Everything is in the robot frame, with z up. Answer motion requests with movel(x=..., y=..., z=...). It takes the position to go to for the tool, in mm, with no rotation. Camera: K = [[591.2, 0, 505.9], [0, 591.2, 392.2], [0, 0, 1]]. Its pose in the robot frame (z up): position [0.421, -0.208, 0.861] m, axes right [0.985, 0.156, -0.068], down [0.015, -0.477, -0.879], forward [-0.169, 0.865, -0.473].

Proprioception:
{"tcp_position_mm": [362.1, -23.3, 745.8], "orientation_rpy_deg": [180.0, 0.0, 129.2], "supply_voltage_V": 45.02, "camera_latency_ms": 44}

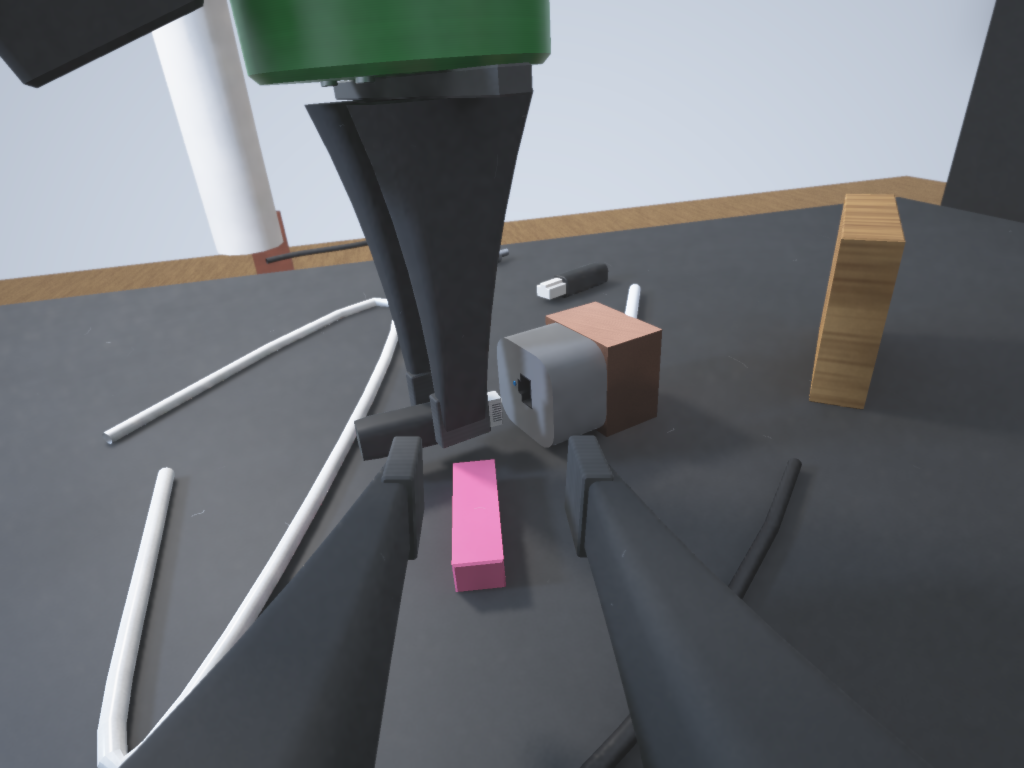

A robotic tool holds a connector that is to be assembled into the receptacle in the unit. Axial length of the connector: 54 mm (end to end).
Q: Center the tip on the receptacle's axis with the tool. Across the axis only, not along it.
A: movel(x=362.2, y=-23.4, z=748.9)
